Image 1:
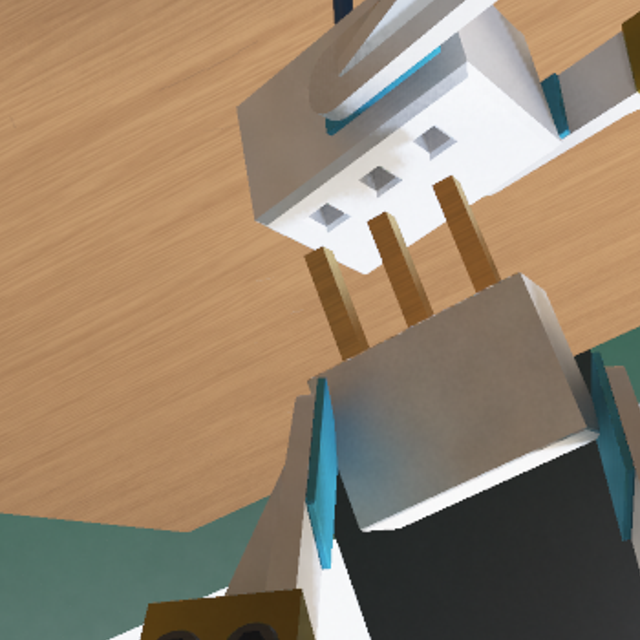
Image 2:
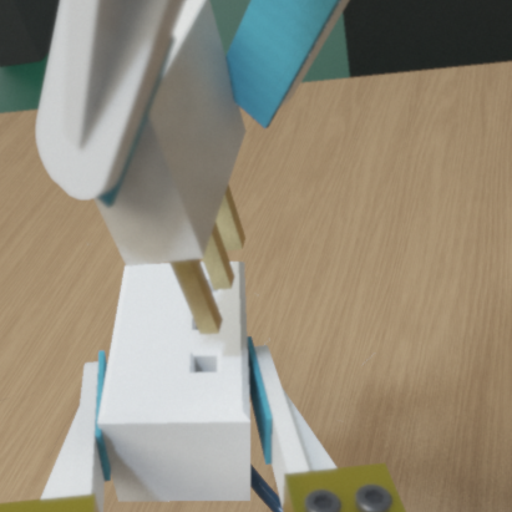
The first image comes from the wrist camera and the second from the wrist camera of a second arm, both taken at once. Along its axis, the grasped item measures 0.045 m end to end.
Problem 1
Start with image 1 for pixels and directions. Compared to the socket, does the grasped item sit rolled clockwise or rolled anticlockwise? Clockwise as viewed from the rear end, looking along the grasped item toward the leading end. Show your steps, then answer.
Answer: Across its leading end, its midline runs from (309, 258) to (455, 178)
Matched to the socket, that would run from (319, 261) to (447, 173)
So it's rolled about 12° clockwise
So: Clockwise
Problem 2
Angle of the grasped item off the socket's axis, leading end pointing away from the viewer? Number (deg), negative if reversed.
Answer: -12
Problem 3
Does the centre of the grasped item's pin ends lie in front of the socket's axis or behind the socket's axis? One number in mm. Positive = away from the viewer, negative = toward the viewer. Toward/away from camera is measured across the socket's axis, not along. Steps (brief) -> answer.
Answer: Image 1: leading end at (380, 219), socket at (378, 182)
Image 2: leading end at (224, 283), socket at (206, 319)
Let g be the gap along the axis, d the offset away from image 1's camera, and s the offset to the right in image 1
s ≈ -1.0 mm
In image 1 it looks 5.7 mm out along the axis: 0.78 g + 0.63 d = 5.7
In image 2 it looks 3.9 mm across the axis (right is positive): -0.8 d - 0.6 s = 3.9
Solving: g = 10.6 mm, d = -4.1 mm
So: -4.1
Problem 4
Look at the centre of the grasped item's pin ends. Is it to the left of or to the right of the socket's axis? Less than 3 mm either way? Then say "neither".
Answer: neither
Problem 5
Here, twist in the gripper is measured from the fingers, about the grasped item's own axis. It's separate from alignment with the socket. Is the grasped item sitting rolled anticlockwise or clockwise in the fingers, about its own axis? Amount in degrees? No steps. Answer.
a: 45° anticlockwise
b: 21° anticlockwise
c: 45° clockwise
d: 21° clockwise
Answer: b
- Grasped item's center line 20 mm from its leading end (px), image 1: (425, 330)
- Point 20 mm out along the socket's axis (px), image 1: (401, 279)
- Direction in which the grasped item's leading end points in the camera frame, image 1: [-0.37, -0.90, 0.23]
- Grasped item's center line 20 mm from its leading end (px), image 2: (192, 196)
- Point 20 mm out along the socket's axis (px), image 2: (201, 240)
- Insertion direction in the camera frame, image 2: [0.06, 0.70, 0.71]
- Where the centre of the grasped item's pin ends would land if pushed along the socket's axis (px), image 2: (226, 324)
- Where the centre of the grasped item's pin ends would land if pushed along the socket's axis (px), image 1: (368, 167)
